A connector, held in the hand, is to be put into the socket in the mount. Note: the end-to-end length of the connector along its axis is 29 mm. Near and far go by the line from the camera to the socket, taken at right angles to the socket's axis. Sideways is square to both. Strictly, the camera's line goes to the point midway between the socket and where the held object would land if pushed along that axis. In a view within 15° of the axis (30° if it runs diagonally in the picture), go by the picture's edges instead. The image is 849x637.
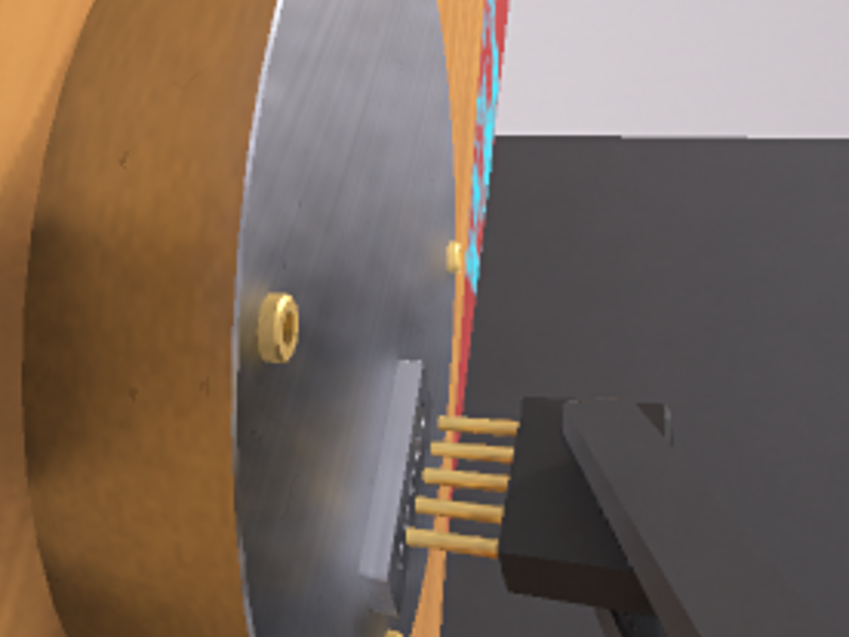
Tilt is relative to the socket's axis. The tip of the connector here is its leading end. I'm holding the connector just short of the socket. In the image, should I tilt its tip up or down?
Up

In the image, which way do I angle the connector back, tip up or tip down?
Tip up

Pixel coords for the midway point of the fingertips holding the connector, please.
[588, 457]

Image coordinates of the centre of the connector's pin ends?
[425, 475]

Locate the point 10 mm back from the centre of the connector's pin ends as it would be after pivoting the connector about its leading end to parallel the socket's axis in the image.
[504, 490]

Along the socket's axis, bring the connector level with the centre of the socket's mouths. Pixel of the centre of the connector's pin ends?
[411, 473]

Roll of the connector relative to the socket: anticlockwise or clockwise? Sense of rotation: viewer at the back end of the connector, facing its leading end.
clockwise

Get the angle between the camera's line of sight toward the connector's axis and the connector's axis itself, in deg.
73

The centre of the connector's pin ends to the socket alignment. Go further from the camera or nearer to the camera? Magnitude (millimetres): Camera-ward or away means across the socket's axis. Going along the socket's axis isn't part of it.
Can't tell exactly from this view: somewhere between 3.0 mm nearer and 7.0 mm further. A closer look or another angle would help.

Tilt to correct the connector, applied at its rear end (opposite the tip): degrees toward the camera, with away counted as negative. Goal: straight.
-8°

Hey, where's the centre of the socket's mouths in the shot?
[412, 481]

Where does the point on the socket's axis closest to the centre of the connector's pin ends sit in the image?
[425, 483]
